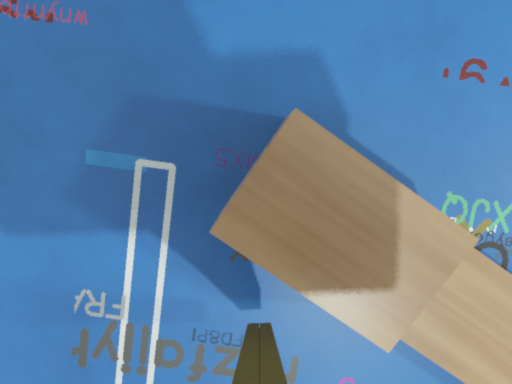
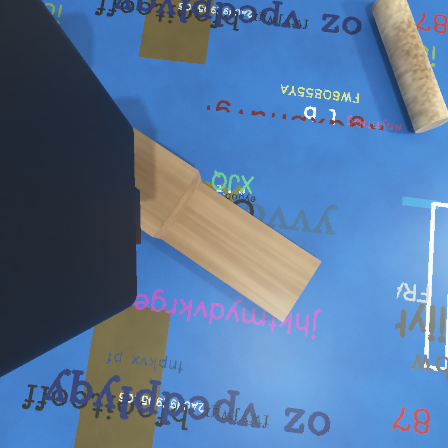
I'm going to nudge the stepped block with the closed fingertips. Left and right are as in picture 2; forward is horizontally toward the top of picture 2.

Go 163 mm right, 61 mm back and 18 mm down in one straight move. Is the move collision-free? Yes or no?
No
